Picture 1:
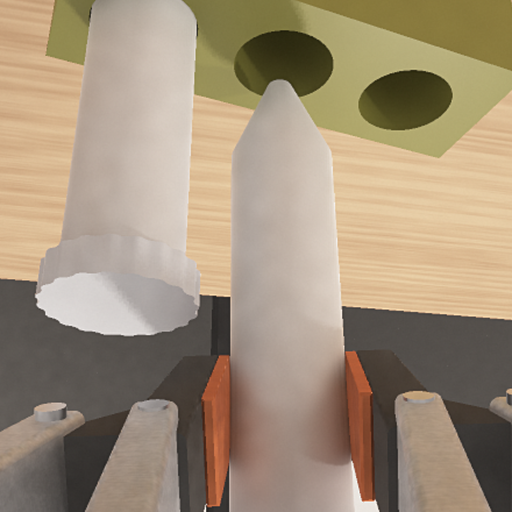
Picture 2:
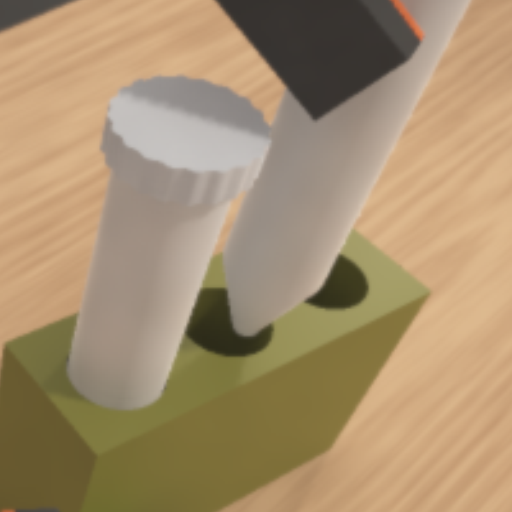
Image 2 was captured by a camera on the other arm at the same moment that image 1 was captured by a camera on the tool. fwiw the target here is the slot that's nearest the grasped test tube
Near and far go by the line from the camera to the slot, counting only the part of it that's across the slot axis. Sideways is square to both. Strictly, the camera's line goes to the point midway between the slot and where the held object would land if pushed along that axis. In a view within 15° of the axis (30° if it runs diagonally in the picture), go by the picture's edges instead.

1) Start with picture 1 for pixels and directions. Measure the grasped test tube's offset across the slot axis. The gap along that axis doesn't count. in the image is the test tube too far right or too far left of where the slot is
too far left
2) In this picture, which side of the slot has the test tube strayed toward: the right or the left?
It has strayed toward the left.
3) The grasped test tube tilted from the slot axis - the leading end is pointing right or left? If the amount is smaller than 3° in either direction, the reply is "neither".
neither
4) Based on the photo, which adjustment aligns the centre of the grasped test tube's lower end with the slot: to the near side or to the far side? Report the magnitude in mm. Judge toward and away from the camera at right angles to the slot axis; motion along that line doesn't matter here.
5.2 mm to the near side
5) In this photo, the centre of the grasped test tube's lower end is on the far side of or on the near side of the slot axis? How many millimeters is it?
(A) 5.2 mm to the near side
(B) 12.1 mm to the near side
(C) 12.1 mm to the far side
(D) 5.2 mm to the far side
D
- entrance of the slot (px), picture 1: [283, 66]
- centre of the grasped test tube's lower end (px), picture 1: [279, 87]
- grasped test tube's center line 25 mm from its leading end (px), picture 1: [282, 171]
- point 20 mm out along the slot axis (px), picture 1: [285, 133]
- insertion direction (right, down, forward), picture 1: [-0.02, -0.89, 0.45]
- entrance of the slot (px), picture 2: [225, 321]
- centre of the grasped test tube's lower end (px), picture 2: [244, 327]
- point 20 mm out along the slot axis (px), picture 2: [248, 263]
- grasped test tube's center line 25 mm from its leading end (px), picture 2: [278, 252]
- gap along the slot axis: 2.0 mm
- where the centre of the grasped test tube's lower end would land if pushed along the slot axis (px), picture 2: [242, 332]
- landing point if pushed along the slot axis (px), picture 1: [279, 81]
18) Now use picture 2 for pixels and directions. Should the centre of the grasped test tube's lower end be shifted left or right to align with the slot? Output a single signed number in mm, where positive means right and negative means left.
-5.0
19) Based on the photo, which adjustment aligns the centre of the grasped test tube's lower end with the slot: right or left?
left
